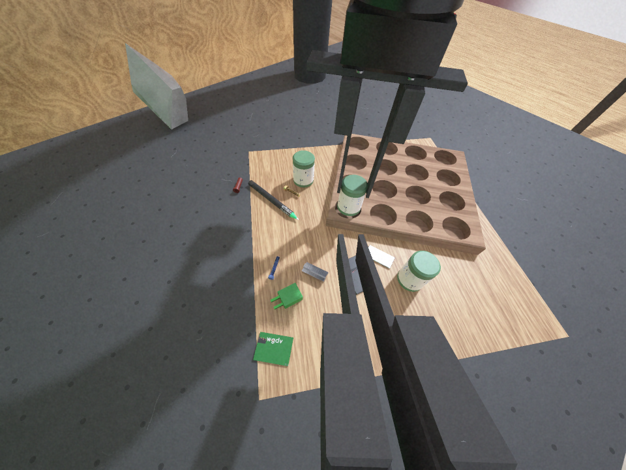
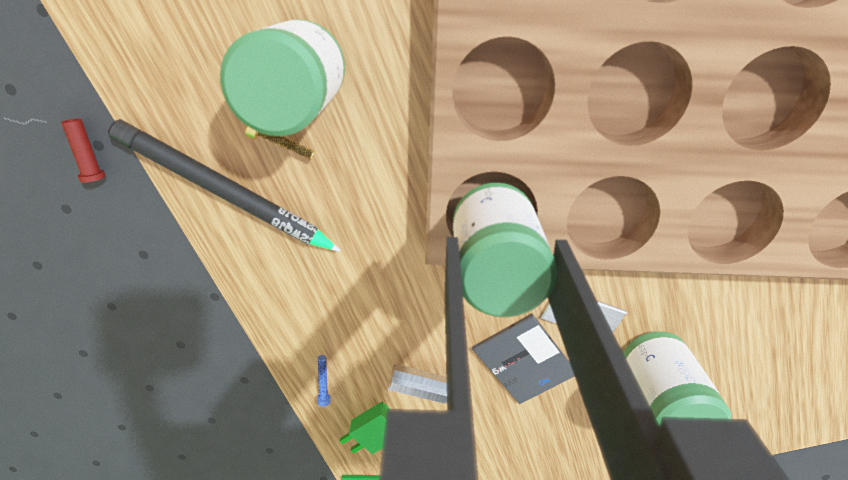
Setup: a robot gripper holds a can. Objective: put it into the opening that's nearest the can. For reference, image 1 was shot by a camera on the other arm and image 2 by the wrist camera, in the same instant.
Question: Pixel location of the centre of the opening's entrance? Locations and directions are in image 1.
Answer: [348, 207]

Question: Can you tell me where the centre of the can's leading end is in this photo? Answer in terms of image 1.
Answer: [348, 207]

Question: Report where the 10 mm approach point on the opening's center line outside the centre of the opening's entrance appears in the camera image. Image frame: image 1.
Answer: [349, 202]

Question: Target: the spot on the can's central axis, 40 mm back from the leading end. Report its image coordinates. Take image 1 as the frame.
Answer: [354, 184]

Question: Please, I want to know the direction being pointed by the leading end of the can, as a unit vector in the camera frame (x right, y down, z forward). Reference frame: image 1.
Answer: [-0.04, 0.54, 0.84]

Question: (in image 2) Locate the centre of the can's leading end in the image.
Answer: [493, 218]

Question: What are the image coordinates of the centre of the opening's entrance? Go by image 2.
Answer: [491, 215]

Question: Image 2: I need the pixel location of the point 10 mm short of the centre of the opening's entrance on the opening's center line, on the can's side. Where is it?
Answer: [494, 227]

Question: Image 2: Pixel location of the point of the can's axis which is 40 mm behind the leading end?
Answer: [506, 275]

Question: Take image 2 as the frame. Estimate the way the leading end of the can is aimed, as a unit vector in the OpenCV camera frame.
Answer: [0.02, -0.45, 0.89]

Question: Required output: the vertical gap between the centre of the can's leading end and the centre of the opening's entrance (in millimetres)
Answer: 1 mm

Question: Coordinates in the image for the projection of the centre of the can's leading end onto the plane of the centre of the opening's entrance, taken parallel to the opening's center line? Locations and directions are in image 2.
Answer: [492, 217]

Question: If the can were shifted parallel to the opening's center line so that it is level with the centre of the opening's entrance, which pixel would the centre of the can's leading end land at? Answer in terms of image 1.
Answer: [348, 208]

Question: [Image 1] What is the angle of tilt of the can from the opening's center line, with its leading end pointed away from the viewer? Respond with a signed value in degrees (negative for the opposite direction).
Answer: -0.1

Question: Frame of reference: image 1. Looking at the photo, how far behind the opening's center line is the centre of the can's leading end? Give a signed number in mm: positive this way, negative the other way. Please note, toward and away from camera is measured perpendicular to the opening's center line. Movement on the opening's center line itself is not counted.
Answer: -1

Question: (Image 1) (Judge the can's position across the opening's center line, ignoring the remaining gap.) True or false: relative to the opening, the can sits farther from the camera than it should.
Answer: False
